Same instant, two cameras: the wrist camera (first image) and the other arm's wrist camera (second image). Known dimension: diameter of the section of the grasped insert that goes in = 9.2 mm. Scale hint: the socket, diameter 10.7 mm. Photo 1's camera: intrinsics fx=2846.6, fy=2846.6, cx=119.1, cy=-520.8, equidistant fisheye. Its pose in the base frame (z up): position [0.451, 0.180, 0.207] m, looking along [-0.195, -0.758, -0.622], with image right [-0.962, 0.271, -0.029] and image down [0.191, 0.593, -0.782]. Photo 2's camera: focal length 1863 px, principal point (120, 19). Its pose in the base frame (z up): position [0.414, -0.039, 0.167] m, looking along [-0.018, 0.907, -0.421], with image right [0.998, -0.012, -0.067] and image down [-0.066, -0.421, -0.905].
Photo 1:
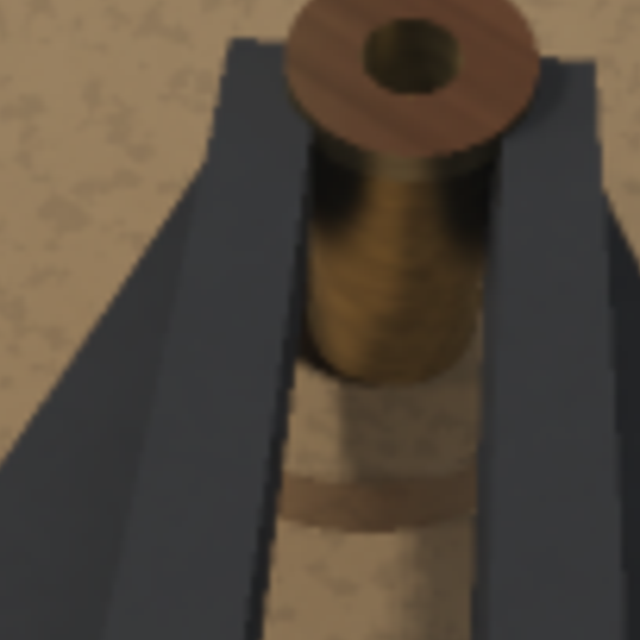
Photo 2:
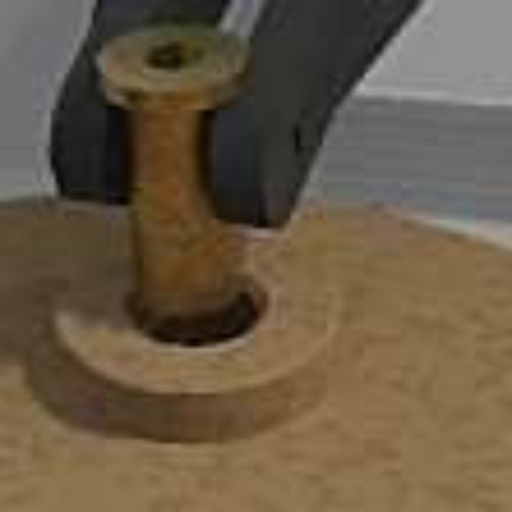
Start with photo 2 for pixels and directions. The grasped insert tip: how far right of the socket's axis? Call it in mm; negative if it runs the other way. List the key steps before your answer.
Lower end at (187, 286), socket at (196, 304)
Gap along the axis ≈ 0.4 mm
Pushed straight in, it lands at (187, 290)
Its miss has a component of 7.4 px left
Scale that way ≈ 11.61 px/mm
Offset = 7.4 / 11.61 = 0.6 mm
Answer: -0.6

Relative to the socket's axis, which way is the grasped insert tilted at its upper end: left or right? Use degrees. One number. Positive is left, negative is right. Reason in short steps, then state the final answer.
Lower end at (187, 286)
20 mm back along its center line: (174, 82)
If it were straight, that would be at (174, 82)
The difference has a component of 0.0 px right
At about 12.19 px/mm, that's 0.0 / 12.19 = 0.0 mm
Its upper end leans asin(0.0 / 20) = 0° that way
Answer: 0

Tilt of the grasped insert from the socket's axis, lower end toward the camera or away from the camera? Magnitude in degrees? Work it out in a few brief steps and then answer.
Lower end at (187, 286)
20 mm back along its center line: (174, 82)
If it were straight, that would be at (174, 82)
The difference has a component of 0.0 px toward the camera
At about 5.48 px/mm, that's 0.0 / 5.48 = 0.0 mm
Its upper end leans asin(0.0 / 20) = 0° that way
Answer: 0°
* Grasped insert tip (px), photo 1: (392, 316)
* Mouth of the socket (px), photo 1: (369, 294)
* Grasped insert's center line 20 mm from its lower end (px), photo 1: (409, 87)
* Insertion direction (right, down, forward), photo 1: [0.03, 0.78, 0.62]
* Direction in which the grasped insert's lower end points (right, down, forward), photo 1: [0.03, 0.78, 0.62]
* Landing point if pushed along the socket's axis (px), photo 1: (392, 321)

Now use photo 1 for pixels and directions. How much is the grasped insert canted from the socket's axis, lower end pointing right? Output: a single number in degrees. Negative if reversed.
0

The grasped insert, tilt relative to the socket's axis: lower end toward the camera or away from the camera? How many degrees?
0°
